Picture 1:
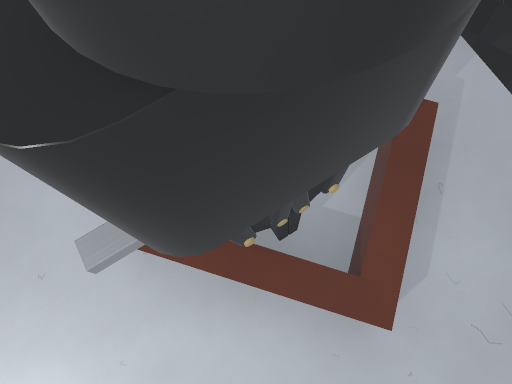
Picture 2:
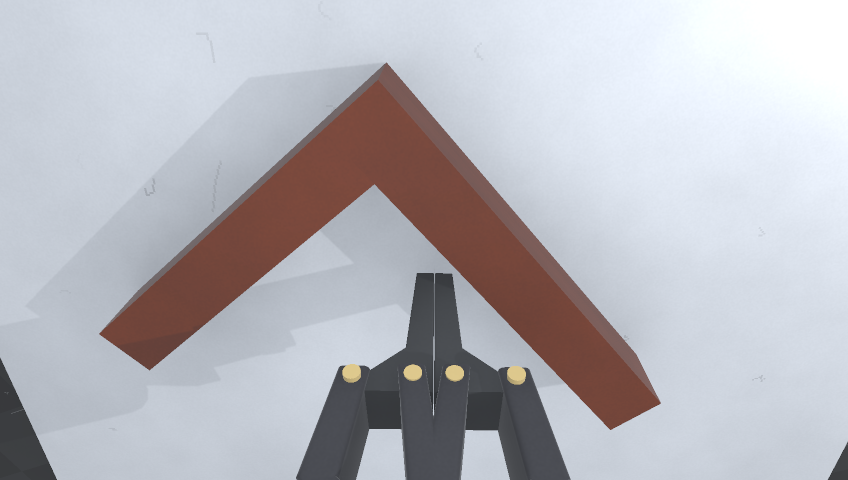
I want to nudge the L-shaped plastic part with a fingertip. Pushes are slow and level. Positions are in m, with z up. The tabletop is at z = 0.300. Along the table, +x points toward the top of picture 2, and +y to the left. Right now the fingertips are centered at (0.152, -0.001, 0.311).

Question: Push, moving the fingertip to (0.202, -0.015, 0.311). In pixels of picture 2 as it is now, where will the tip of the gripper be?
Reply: (487, 138)

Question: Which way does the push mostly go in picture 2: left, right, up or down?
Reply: up

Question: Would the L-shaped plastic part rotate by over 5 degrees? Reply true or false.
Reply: true

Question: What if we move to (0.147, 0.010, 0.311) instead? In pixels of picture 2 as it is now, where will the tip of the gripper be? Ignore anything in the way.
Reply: (401, 305)

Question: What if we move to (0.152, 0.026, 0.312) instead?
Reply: (348, 294)

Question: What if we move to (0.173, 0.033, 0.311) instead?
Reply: (323, 231)

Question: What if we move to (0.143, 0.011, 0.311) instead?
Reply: (397, 314)
